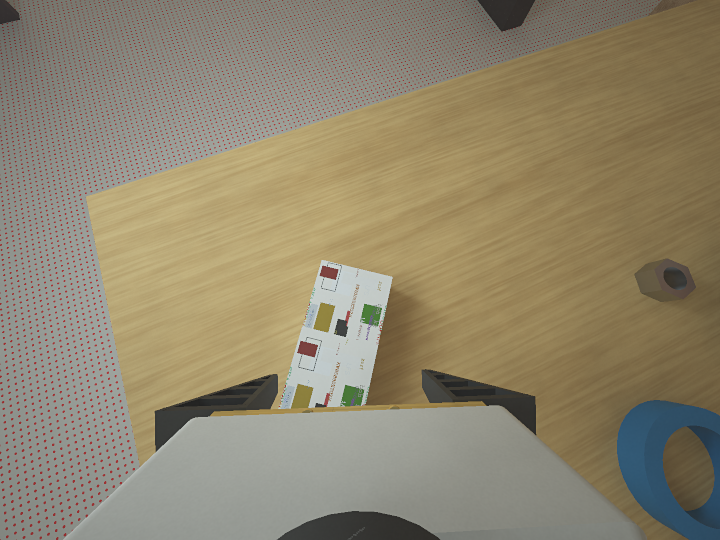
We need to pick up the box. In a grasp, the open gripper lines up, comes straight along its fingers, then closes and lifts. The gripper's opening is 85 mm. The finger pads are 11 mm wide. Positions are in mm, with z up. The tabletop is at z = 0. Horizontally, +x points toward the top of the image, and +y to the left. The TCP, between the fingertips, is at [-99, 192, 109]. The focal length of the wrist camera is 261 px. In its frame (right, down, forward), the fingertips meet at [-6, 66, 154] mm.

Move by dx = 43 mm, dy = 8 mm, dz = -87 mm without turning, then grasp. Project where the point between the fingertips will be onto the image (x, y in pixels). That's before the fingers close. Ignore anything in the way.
[342, 318]

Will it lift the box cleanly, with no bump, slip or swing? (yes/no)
yes

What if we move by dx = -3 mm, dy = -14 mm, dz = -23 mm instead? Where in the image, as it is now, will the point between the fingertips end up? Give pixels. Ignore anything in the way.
[371, 381]

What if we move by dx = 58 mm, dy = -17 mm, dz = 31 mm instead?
[384, 272]

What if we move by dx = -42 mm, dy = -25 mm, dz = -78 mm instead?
[379, 420]

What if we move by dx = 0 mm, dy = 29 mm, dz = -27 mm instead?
[308, 375]

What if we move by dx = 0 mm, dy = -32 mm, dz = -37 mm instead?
[394, 373]

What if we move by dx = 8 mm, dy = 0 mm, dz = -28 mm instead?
[350, 362]

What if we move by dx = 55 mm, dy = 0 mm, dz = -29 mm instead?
[351, 296]
